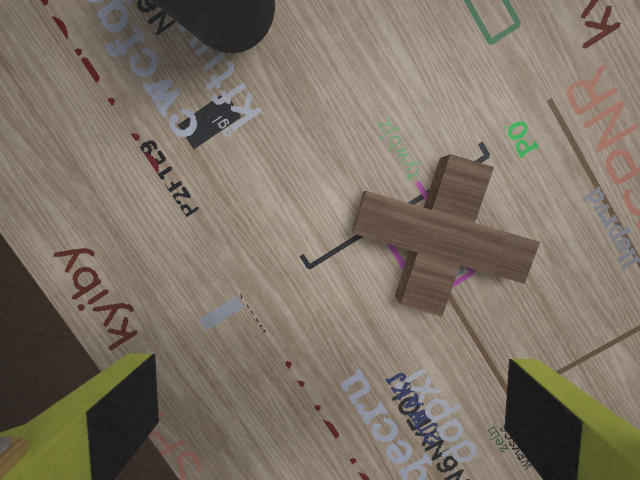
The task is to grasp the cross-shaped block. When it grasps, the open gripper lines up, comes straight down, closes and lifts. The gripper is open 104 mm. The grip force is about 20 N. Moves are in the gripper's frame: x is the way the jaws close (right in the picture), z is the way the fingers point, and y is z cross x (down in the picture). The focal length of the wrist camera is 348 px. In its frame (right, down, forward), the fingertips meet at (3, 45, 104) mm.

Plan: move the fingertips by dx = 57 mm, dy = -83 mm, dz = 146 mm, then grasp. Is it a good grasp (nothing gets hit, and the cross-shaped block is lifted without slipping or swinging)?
Yes

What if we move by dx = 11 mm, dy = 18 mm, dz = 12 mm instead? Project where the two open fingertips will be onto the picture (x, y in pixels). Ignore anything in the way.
(210, 419) and (519, 425)

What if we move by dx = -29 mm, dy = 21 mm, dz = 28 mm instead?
(122, 399) and (389, 404)

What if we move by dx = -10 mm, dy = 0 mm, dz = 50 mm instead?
(190, 327) and (425, 330)

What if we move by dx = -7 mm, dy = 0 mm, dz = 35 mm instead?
(184, 340) and (444, 344)

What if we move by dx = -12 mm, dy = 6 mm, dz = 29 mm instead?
(163, 362) and (434, 366)
